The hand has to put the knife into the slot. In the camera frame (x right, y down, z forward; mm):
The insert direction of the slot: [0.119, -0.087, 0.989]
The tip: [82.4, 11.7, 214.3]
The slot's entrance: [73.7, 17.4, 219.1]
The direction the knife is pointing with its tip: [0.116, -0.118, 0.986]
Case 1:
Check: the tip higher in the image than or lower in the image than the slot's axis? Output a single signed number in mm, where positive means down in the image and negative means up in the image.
-6

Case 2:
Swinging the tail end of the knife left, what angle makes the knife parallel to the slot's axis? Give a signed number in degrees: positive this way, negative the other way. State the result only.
0

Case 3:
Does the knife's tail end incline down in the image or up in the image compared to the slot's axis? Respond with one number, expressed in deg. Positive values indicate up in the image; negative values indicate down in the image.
-2

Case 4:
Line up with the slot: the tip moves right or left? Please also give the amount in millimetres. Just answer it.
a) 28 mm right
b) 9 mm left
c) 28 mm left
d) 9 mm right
b
